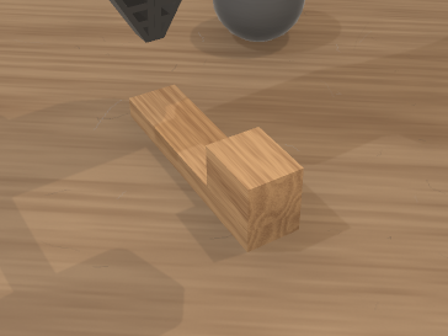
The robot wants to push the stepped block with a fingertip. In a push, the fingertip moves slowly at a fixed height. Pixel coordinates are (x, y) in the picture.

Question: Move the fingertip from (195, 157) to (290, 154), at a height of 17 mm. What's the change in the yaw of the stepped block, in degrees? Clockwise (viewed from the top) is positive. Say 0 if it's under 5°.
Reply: 0
